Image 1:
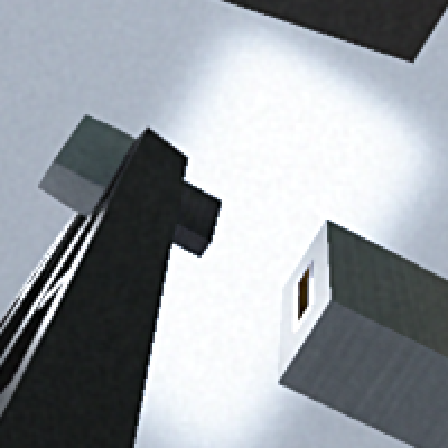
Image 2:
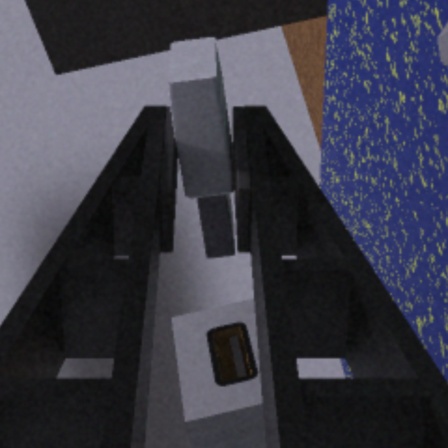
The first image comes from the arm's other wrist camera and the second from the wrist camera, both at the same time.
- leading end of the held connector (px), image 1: (212, 228)
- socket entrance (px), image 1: (303, 293)
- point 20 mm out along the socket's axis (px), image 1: (208, 246)
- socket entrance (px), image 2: (231, 352)
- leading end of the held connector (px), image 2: (220, 235)
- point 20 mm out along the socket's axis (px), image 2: (208, 249)
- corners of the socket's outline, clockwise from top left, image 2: (212, 332), (239, 325), (251, 374), (221, 381)
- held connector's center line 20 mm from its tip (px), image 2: (202, 123)
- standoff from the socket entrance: 20.6 mm
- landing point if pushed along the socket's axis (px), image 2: (242, 341)
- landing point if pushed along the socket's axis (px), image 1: (309, 276)
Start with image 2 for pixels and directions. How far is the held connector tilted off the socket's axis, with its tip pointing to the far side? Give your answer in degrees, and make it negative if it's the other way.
1
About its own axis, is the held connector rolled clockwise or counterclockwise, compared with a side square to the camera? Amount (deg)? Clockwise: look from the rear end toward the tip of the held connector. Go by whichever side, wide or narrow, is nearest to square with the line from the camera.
4° clockwise
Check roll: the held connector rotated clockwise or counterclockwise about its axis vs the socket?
clockwise
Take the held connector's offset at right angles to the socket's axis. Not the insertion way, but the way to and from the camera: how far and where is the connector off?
2.1 mm too far from the camera
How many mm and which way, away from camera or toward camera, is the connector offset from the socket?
2.1 mm away from the camera.
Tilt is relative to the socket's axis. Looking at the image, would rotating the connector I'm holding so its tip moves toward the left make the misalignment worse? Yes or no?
Yes
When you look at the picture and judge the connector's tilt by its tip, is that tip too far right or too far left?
The tip is too far left.
